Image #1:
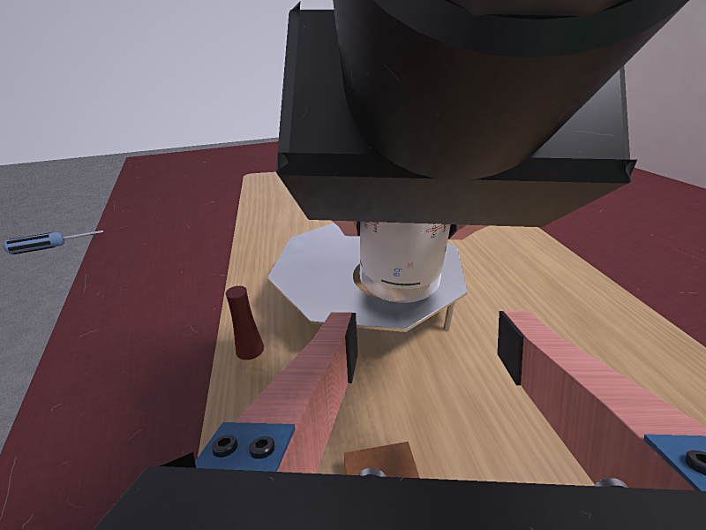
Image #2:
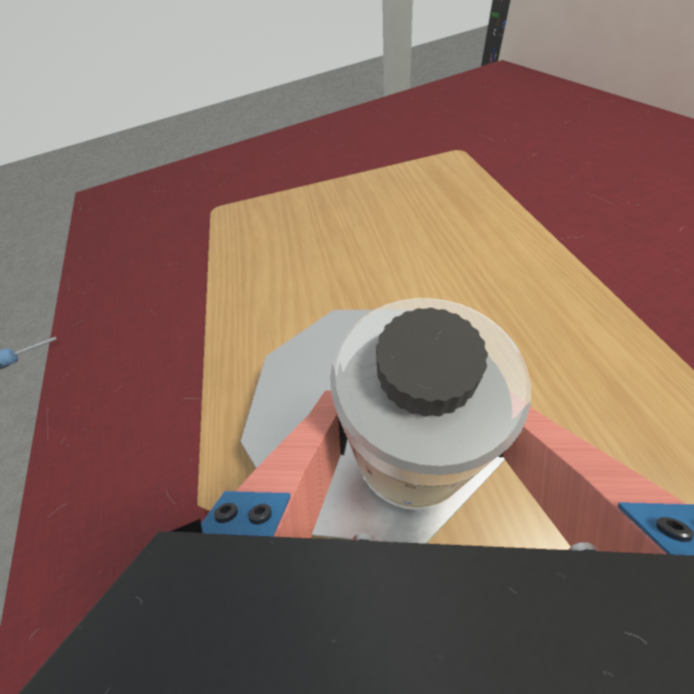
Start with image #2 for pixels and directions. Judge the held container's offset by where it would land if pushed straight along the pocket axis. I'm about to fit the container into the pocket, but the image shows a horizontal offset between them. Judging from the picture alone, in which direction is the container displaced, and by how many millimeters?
Right, 7 mm.
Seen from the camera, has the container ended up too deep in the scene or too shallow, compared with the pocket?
Too shallow
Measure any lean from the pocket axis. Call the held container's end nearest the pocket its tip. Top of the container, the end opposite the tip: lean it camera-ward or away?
Away
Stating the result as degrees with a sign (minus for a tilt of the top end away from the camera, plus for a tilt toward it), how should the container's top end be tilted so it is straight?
-3°
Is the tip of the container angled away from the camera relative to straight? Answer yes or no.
yes
